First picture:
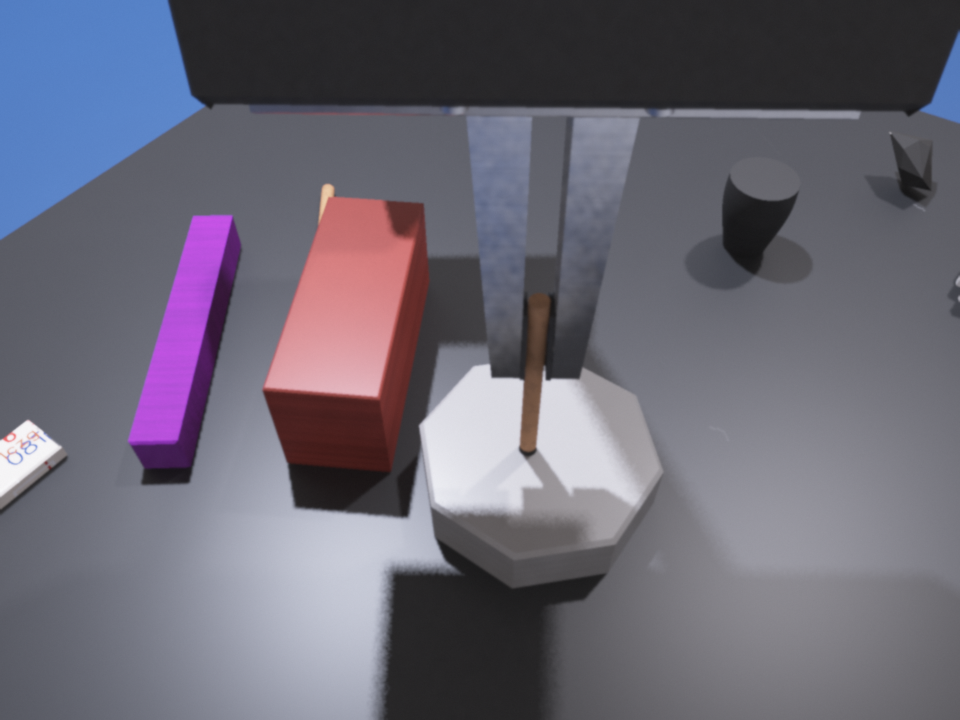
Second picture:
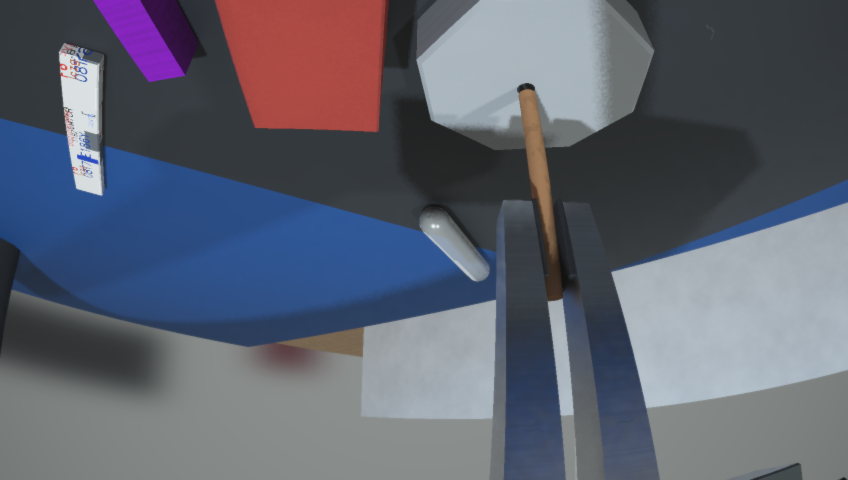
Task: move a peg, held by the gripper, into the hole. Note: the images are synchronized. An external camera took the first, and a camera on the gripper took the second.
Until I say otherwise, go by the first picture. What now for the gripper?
It's lined up and straight, so push it straight in.
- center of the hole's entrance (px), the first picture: (527, 448)
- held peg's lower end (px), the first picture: (528, 444)
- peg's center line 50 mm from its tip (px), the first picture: (537, 319)
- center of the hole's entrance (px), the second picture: (526, 89)
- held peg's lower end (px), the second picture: (527, 95)
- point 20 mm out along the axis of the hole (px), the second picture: (535, 148)
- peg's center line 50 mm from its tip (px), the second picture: (549, 271)
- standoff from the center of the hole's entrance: 2 mm
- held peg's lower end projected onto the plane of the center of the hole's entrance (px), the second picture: (526, 89)
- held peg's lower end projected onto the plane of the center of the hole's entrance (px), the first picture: (527, 448)
